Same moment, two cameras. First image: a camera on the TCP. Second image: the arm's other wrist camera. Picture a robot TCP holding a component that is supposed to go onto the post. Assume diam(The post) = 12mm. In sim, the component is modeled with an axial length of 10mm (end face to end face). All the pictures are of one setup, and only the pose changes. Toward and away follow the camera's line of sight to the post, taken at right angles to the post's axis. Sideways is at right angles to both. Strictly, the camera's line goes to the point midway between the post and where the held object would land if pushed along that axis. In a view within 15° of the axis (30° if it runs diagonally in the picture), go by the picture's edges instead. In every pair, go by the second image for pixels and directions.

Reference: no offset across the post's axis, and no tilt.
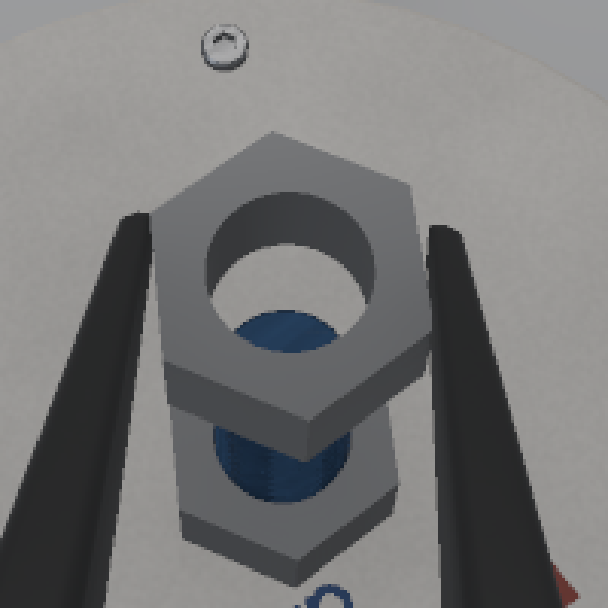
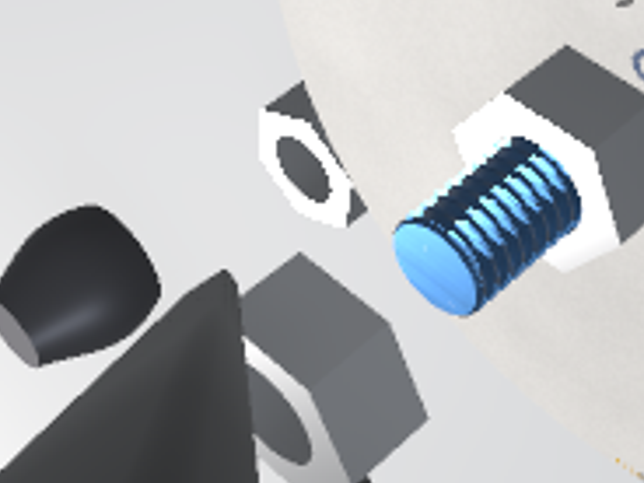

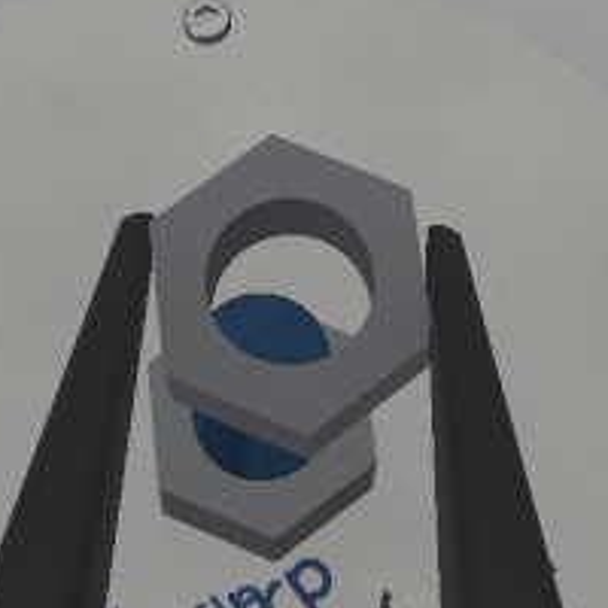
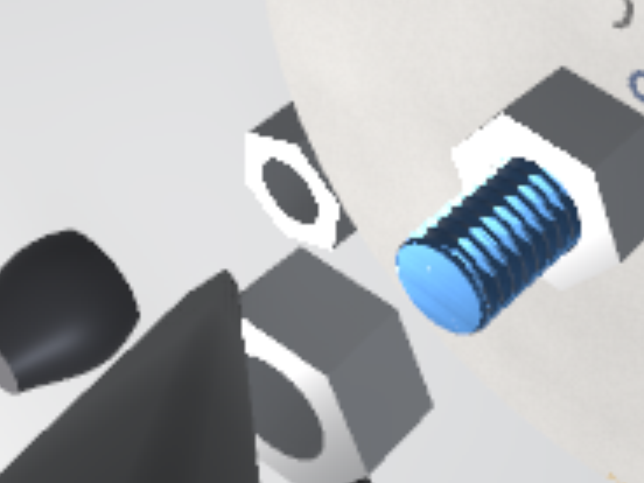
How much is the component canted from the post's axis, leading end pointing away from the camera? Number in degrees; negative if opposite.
5
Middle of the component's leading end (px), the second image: (341, 341)
